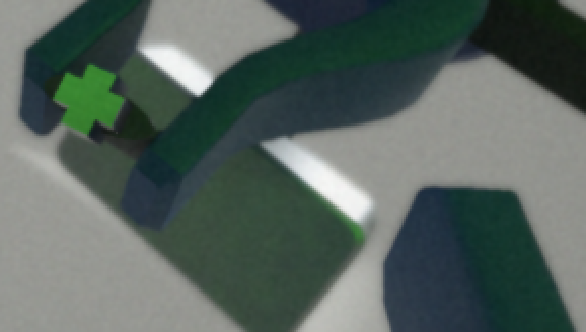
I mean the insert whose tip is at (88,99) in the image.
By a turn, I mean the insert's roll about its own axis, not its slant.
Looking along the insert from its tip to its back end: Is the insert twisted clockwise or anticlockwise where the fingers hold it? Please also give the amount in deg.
anticlockwise, 14°
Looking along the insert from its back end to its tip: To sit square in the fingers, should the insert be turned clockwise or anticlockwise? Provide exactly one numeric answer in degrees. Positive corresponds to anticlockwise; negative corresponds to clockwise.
14
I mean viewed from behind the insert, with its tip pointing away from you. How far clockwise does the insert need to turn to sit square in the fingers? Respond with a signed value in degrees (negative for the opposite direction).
-14
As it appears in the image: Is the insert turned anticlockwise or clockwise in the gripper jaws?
anticlockwise
